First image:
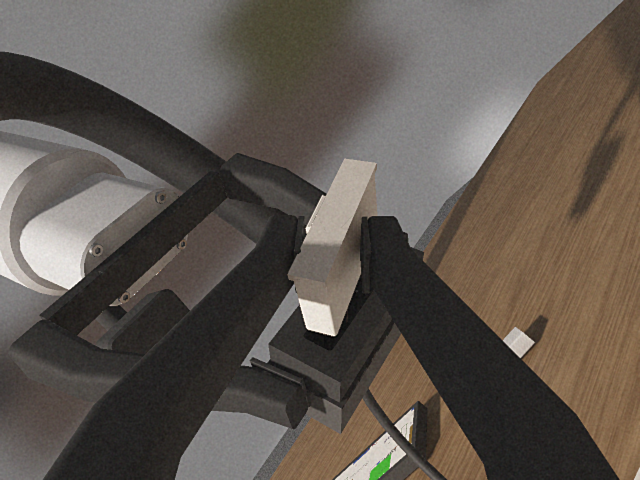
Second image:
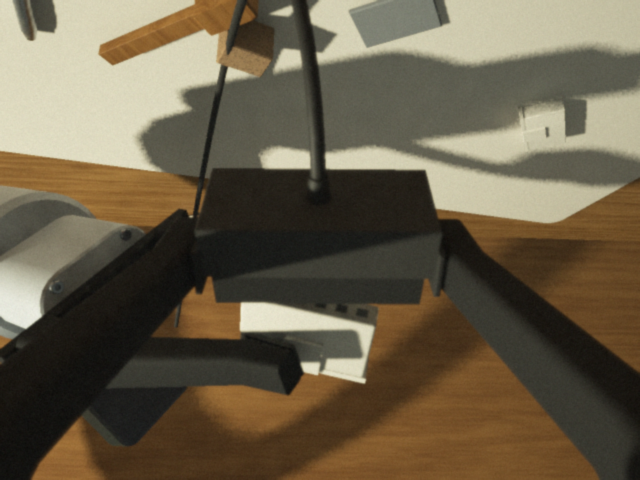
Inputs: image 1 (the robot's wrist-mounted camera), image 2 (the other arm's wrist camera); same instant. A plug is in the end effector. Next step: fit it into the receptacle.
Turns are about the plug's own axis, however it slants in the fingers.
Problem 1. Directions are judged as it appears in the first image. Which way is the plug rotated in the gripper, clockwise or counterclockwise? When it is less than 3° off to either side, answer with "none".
clockwise
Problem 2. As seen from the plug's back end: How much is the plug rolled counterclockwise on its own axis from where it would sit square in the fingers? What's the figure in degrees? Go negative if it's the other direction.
-19.0
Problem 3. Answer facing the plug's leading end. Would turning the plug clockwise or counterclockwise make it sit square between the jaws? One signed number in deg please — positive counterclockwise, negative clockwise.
-19.0
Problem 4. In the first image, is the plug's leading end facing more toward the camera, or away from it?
away
